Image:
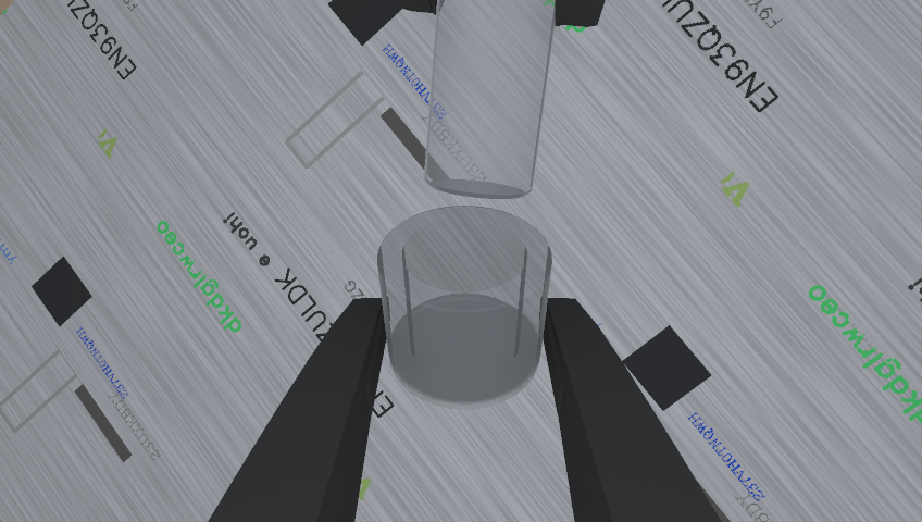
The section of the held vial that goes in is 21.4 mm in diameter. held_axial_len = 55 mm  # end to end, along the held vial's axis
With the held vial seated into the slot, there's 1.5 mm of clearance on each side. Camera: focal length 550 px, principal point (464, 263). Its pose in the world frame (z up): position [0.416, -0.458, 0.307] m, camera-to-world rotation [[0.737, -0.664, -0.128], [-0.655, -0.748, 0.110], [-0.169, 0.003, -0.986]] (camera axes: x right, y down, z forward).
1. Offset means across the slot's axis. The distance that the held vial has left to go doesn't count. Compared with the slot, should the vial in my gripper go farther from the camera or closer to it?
It should go closer to the camera.

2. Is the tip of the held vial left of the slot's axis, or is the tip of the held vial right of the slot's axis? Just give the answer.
Right

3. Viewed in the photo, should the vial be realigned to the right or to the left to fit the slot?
Left

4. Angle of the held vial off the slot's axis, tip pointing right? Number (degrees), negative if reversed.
-5

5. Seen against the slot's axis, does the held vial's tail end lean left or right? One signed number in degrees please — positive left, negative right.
-5

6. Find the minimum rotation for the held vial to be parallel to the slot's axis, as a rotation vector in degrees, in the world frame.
[13, -16, 1]

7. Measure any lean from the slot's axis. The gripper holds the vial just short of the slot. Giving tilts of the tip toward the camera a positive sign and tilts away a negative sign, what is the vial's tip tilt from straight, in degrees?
+20°

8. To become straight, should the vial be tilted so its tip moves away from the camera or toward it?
It should be tilted so its tip moves away from the camera.

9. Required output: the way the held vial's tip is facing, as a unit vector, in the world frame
[-0.74, -0.61, -0.28]

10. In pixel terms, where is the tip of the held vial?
(477, 188)

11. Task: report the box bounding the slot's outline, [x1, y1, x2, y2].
[402, 217, 527, 292]

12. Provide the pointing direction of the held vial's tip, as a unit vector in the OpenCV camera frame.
[-0.10, 0.95, 0.31]

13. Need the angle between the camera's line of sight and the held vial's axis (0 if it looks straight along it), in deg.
80 degrees

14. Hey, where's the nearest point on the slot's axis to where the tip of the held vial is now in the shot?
(464, 211)

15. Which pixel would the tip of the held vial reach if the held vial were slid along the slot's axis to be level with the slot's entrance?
(477, 227)

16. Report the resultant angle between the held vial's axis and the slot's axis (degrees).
21 degrees
